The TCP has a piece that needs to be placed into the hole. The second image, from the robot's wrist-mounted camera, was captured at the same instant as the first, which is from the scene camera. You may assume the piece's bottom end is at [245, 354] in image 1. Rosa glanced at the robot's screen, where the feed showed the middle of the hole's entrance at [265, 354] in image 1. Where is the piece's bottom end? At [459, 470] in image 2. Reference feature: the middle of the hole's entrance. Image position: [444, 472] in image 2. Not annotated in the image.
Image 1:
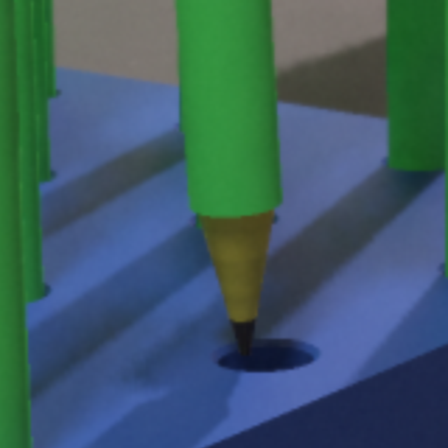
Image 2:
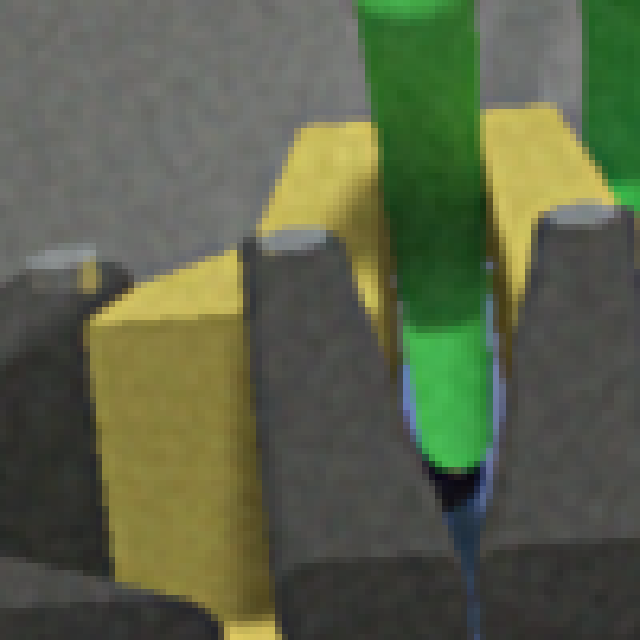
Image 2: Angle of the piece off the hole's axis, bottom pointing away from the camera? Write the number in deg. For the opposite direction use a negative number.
-1.3
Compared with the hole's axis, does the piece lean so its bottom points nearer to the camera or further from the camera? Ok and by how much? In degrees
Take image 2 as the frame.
nearer, 1.3 degrees
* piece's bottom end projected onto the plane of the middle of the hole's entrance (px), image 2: [460, 470]
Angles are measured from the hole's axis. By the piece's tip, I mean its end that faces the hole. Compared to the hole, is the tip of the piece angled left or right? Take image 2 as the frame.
Left.
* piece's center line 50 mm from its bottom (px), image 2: [444, 307]
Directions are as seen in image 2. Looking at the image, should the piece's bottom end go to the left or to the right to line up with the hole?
left
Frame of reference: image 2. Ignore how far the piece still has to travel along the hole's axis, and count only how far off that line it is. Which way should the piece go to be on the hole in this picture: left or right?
left
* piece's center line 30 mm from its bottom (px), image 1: [225, 32]
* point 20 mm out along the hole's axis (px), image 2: [430, 422]
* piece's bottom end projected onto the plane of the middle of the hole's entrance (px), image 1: [245, 356]
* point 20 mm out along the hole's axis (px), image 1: [262, 141]
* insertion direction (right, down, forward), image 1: [-0.02, 0.98, 0.20]
